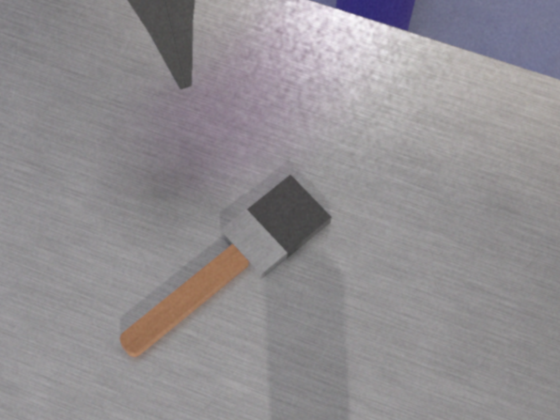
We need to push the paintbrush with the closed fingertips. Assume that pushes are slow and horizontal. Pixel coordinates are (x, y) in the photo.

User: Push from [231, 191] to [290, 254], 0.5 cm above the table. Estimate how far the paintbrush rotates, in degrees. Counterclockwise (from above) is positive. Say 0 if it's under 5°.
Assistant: -27
